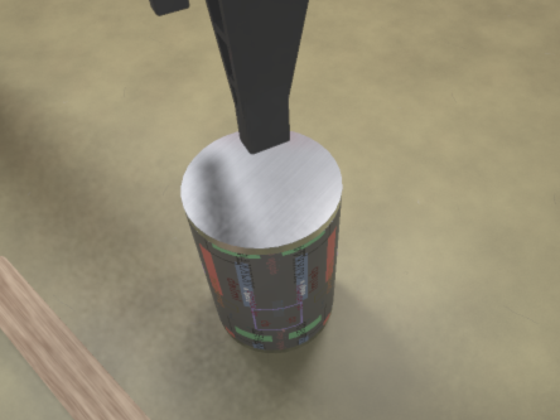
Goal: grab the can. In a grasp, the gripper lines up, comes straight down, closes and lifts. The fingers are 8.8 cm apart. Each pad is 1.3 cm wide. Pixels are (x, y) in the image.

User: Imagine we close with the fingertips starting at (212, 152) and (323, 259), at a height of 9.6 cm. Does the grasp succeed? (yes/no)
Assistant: yes
